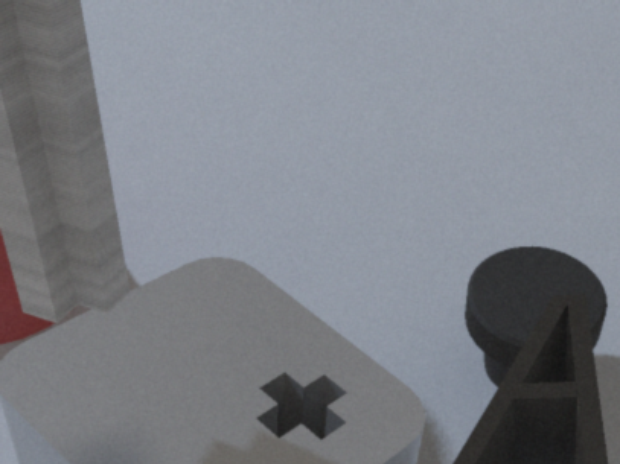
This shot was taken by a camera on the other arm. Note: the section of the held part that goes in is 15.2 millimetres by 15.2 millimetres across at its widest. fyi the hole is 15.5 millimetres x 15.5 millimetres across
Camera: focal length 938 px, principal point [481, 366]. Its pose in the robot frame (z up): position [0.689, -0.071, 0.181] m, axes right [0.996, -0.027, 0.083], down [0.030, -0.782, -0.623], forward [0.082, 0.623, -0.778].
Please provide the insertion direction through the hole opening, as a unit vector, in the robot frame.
[-0.09, -0.10, -0.99]
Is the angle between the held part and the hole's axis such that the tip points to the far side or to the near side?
Near side
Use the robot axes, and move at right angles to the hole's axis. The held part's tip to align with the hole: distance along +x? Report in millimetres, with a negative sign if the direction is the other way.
34.0
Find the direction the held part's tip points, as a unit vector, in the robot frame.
[-0.04, -0.16, -0.99]
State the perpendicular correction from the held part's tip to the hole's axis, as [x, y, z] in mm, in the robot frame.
[34.0, -0.1, -3.1]
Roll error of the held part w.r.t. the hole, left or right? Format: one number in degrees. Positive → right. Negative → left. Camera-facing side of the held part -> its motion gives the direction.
21.0
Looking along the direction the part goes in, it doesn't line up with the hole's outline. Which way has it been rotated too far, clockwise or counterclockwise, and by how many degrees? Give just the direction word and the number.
counterclockwise 21.0
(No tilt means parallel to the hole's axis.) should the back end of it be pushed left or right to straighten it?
right
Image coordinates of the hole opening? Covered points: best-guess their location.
[302, 405]
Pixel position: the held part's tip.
[74, 288]
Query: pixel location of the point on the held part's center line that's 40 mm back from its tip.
[15, 23]
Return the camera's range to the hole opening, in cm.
16.3 cm
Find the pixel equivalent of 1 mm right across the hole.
6.0
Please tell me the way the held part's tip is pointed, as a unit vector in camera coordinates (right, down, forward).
[-0.11, 0.74, 0.66]
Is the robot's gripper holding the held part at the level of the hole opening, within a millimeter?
No
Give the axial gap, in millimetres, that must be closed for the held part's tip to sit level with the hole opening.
22.0 mm
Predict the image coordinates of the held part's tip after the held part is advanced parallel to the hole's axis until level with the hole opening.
[92, 388]
